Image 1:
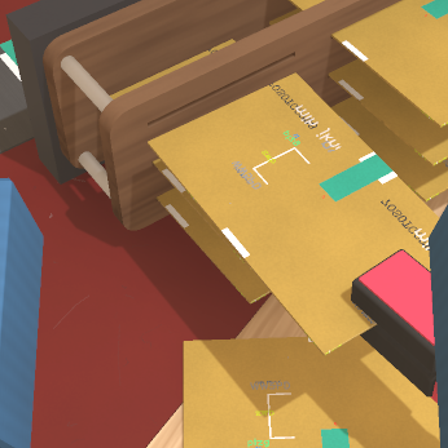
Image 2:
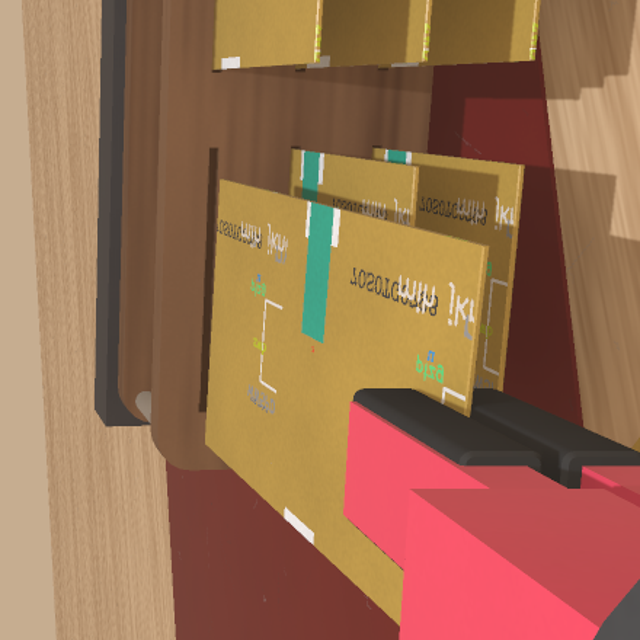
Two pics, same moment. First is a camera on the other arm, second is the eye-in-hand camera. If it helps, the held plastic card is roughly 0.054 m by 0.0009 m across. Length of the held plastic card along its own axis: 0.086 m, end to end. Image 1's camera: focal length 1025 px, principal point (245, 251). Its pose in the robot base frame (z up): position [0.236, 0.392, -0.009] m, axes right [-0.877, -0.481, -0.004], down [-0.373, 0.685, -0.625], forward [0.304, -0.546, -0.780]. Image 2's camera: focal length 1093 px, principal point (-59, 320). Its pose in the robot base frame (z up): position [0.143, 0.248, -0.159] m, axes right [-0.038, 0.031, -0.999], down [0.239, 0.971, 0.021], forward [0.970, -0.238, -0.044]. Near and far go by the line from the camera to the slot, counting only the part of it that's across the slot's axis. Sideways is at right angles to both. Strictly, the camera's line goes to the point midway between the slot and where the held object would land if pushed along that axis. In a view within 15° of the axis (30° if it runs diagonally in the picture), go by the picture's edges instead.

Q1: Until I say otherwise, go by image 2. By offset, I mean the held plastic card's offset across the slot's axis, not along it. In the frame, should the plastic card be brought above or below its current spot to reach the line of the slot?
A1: Above

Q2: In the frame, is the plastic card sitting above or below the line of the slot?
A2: Below

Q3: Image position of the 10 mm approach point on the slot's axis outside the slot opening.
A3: (223, 292)

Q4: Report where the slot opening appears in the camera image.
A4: (208, 283)

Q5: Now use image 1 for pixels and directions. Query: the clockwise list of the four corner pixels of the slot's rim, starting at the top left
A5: (148, 122), (294, 52), (294, 57), (148, 127)

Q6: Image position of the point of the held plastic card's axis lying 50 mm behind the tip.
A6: (323, 216)

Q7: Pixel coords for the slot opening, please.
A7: (223, 88)

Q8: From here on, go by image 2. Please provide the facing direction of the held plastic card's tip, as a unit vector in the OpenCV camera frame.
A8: [-0.12, -0.22, 0.97]

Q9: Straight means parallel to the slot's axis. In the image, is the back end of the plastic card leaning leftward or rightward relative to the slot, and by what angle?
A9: Rightward, 4°

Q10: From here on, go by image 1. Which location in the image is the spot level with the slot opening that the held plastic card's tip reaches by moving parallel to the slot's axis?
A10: (210, 93)

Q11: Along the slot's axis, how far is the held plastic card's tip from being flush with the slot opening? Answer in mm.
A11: 7 mm

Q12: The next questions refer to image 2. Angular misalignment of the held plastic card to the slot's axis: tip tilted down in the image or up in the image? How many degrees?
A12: up, 1 degree

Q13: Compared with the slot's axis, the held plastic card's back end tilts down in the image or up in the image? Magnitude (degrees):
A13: down, 1 degree

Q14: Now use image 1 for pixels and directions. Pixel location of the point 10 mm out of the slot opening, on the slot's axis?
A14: (242, 107)

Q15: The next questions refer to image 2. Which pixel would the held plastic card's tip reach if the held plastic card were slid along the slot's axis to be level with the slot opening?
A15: (203, 307)

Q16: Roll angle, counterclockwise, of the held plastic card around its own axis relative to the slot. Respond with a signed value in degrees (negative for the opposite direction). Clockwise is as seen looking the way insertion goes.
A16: -1

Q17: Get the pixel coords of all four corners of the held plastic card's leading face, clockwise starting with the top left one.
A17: (219, 186), (223, 186), (209, 436), (204, 436)

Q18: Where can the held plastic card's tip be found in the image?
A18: (214, 314)

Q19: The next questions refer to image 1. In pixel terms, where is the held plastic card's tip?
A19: (223, 106)

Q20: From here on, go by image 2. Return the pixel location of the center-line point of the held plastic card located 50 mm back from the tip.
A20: (328, 382)

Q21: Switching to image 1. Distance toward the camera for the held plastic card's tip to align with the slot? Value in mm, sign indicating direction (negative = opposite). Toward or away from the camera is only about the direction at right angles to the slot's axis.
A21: -3

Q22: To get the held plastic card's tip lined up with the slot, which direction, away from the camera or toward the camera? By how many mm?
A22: away, 3 mm
